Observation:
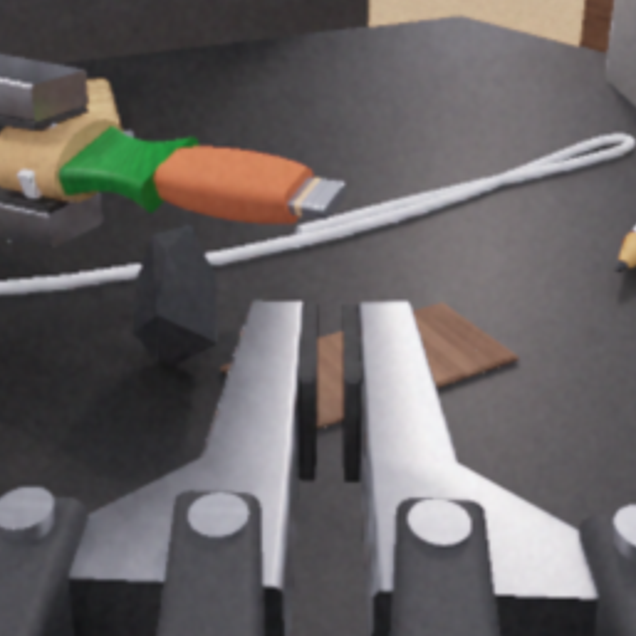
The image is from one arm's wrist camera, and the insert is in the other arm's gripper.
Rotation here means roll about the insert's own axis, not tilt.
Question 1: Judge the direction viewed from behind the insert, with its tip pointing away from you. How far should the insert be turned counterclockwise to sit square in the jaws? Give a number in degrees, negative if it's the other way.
17
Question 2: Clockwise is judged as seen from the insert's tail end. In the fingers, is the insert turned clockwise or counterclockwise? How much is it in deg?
Clockwise, 17°
